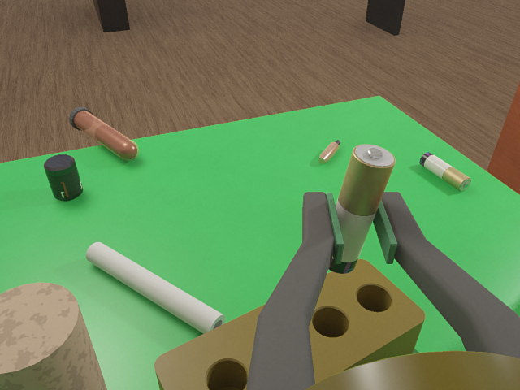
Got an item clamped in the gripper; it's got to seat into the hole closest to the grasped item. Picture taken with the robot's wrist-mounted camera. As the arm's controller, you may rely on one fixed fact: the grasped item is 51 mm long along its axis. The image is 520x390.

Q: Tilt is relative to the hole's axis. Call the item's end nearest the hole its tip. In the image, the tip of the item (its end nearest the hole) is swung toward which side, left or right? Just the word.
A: left
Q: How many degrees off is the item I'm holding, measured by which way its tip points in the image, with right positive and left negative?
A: -8°
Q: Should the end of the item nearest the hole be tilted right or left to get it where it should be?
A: right
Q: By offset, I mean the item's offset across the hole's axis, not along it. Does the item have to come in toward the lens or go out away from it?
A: out
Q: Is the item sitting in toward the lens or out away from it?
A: in
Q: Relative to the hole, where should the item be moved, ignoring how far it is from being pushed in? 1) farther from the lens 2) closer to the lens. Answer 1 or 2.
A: 1
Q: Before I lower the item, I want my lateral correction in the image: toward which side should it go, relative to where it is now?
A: The right.
